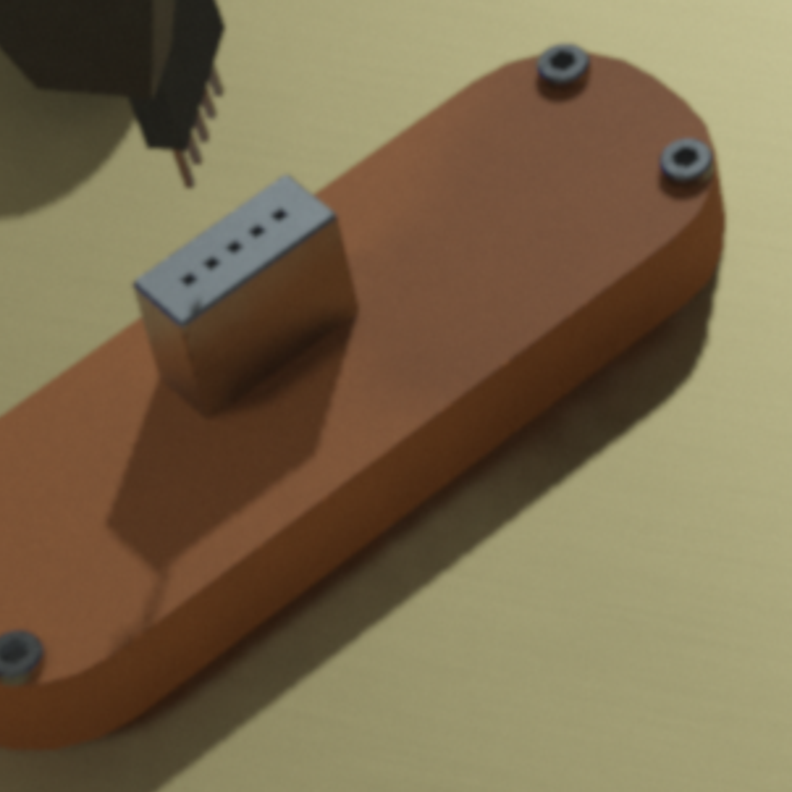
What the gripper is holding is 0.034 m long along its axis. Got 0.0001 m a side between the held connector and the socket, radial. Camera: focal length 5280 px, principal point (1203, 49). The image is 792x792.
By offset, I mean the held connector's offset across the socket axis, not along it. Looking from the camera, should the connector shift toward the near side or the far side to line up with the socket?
Near side

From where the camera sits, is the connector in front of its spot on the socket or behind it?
behind

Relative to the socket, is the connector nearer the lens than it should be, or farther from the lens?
Farther

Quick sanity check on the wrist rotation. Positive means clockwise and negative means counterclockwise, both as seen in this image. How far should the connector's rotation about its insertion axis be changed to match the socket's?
37°

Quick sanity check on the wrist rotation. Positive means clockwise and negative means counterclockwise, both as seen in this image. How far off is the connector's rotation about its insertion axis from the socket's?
-37°

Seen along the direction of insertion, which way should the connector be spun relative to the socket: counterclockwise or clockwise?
It should be spun clockwise.

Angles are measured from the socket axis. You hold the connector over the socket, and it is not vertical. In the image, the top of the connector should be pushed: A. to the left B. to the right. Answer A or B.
B

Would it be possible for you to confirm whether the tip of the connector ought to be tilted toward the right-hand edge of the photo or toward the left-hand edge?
It ought to be tilted toward the left-hand edge.

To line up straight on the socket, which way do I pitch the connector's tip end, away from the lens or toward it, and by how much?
Toward the lens, 2°
